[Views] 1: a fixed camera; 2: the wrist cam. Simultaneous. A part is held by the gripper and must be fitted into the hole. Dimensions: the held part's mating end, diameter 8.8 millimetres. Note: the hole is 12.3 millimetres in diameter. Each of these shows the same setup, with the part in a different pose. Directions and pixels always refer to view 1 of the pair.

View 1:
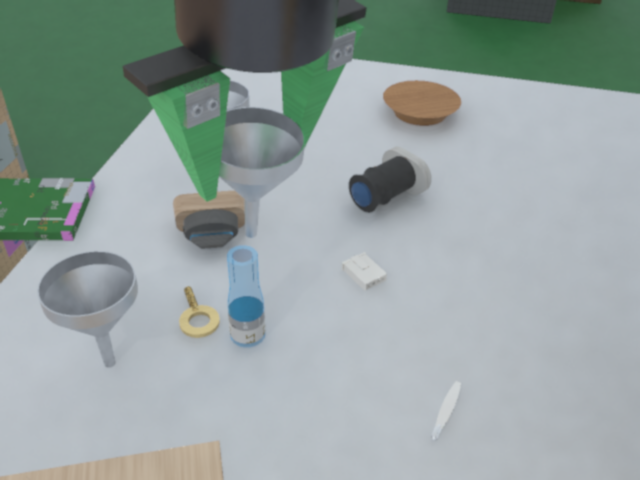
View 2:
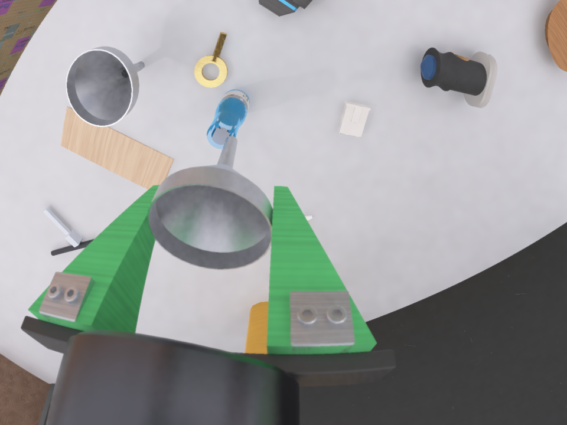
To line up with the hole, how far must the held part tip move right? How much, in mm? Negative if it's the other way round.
-6.0

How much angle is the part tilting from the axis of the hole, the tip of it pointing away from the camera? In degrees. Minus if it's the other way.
5.8

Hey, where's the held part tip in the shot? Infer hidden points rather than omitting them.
[251, 233]

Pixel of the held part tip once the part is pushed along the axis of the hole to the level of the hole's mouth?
[251, 247]

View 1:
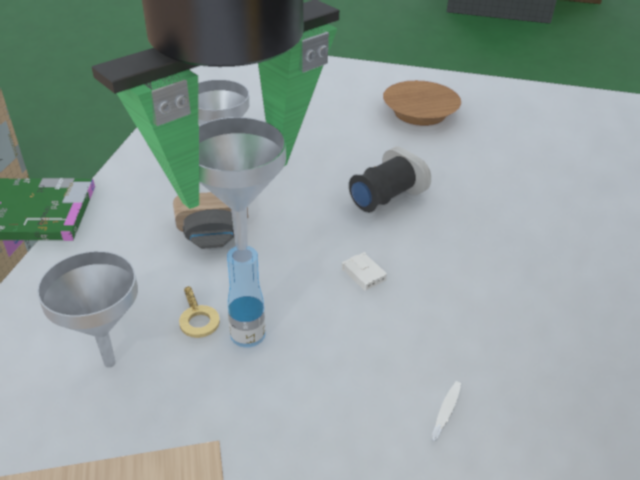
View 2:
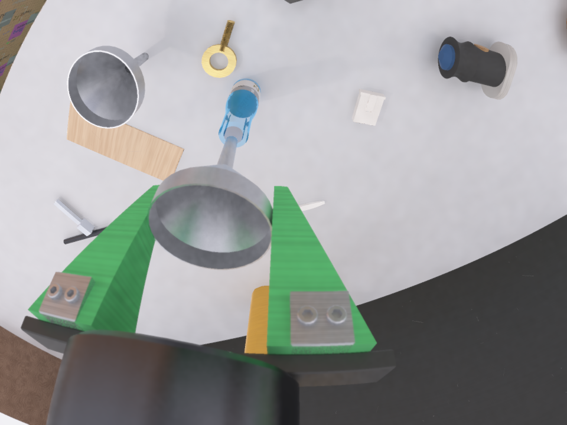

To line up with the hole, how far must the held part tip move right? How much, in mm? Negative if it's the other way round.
0.0

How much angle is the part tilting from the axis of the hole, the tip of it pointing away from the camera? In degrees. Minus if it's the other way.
0.0

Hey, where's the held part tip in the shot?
[241, 246]

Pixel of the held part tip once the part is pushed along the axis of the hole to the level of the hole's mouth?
[242, 255]

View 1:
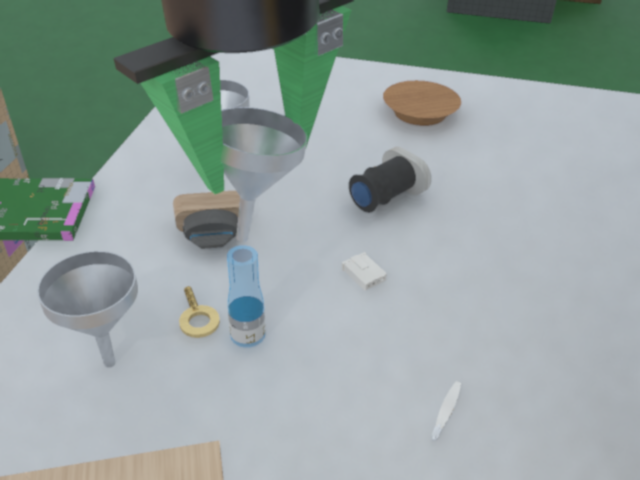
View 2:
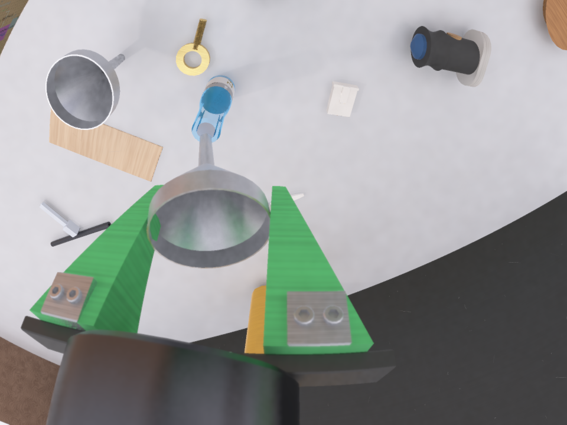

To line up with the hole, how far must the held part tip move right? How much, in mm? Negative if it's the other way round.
-0.6

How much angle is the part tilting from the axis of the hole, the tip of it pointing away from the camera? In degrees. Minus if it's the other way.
-3.1

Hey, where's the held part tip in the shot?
[242, 238]

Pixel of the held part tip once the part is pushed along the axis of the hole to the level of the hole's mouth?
[243, 252]

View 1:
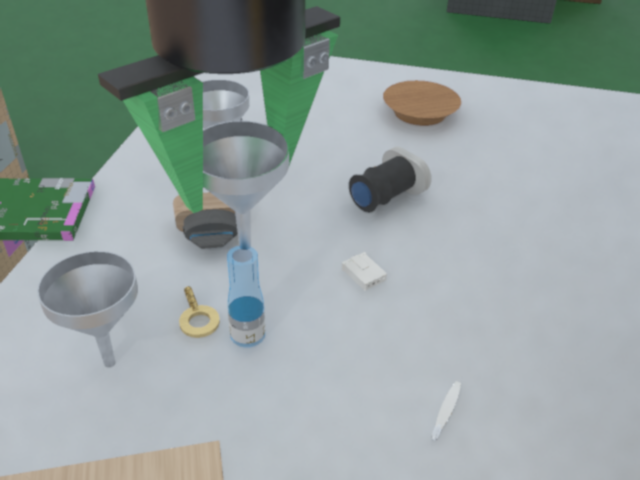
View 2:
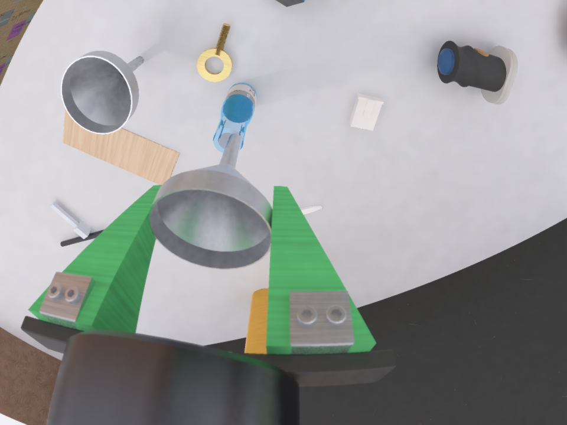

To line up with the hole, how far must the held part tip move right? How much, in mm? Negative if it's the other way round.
-2.1

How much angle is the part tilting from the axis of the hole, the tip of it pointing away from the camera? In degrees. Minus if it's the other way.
3.0

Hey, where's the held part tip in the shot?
[245, 246]

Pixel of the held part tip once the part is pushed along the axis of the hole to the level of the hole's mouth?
[245, 248]
